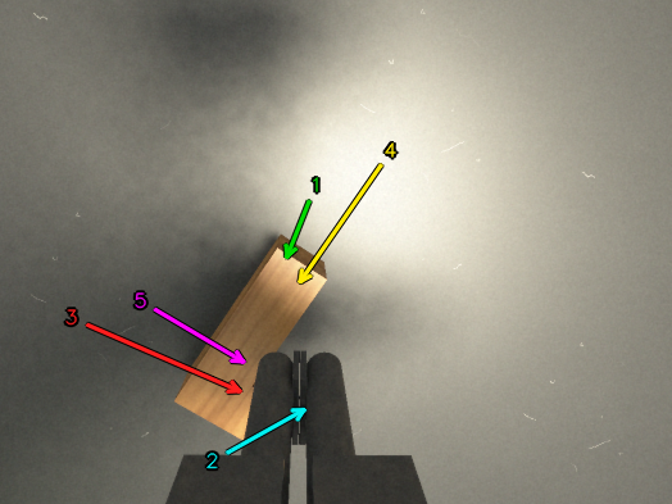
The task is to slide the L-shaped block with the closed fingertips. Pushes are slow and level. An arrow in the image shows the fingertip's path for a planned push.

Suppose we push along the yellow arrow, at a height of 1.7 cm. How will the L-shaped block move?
It slides along with almost no turn.
